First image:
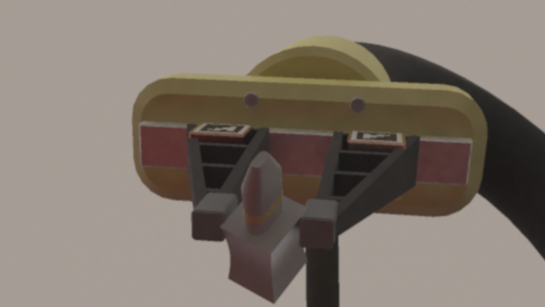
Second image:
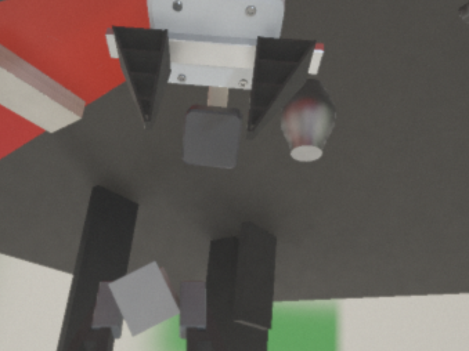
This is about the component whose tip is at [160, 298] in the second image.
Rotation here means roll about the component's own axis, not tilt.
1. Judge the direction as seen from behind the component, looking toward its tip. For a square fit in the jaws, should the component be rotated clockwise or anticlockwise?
clockwise

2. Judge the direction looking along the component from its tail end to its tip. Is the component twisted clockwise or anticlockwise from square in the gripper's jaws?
anticlockwise
